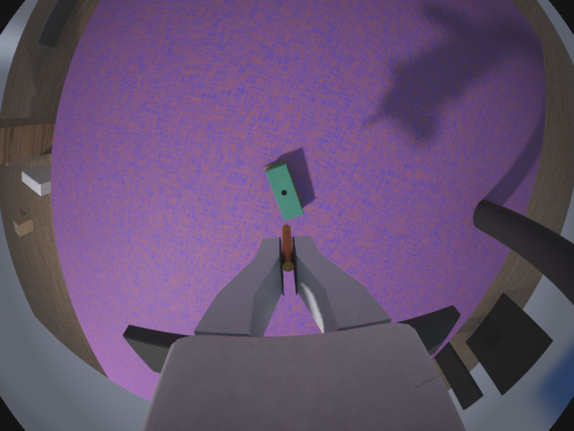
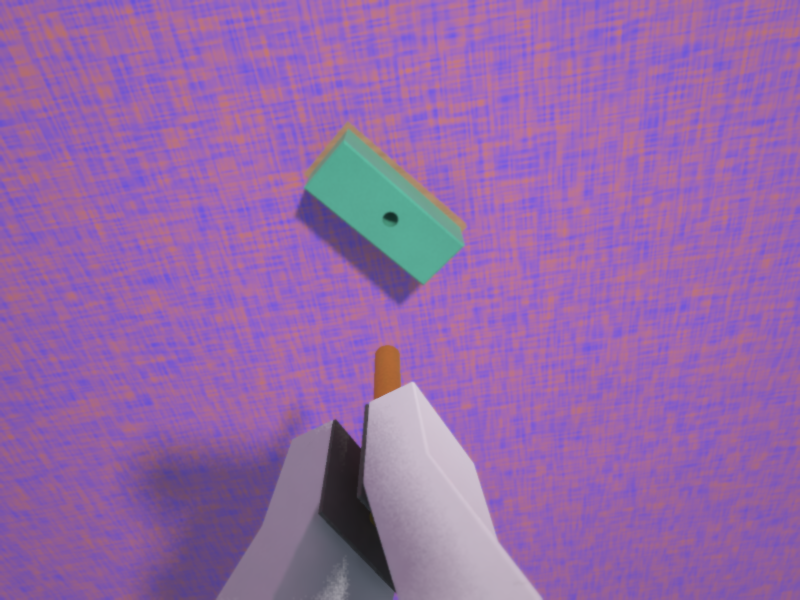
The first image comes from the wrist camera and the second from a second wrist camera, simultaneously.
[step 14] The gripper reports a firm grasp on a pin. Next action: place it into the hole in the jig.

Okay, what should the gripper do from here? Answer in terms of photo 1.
Shift the pin 1 mm right. Then push it straight in.
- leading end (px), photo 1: [286, 228]
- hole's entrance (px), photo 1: [284, 192]
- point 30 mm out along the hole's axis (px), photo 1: [284, 201]
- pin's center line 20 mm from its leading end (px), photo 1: [287, 242]
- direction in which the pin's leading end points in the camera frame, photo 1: [-0.02, -0.36, 0.93]
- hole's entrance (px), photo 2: [390, 219]
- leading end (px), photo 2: [387, 355]
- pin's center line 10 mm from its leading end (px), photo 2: [387, 382]
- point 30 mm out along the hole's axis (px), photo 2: [389, 251]
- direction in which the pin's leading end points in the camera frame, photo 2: [-0.02, -0.49, 0.87]
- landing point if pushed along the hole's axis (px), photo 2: [392, 219]
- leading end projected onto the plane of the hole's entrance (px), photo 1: [283, 192]
